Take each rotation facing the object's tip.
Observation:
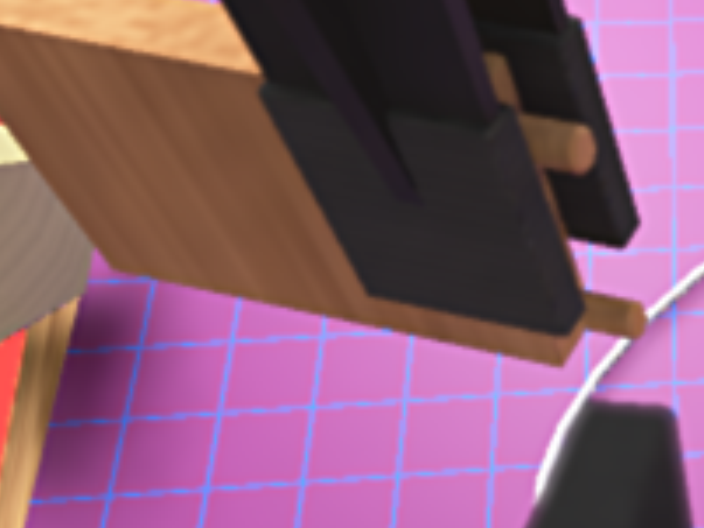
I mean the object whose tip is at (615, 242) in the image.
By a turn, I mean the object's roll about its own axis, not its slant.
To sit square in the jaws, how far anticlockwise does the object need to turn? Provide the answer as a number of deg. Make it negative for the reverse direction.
0.0
